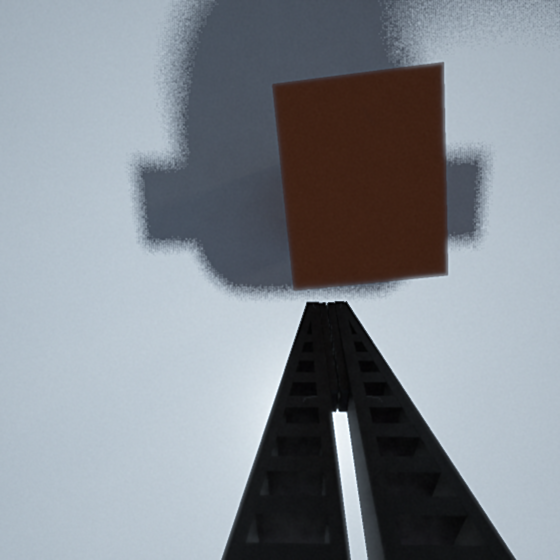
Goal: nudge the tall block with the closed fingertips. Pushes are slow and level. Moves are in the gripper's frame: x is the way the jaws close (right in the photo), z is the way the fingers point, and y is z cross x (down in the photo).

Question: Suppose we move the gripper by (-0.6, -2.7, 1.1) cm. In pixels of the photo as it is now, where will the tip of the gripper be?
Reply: (305, 213)

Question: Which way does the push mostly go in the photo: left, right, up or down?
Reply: up

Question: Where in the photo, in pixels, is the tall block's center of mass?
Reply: (332, 194)

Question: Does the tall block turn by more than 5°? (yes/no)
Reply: yes

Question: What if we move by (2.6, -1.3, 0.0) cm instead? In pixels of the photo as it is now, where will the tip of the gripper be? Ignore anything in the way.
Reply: (421, 273)

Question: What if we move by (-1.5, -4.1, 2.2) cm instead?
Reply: (274, 155)

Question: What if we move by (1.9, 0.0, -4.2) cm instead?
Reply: (437, 435)

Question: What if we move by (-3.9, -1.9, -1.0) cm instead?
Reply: (179, 278)
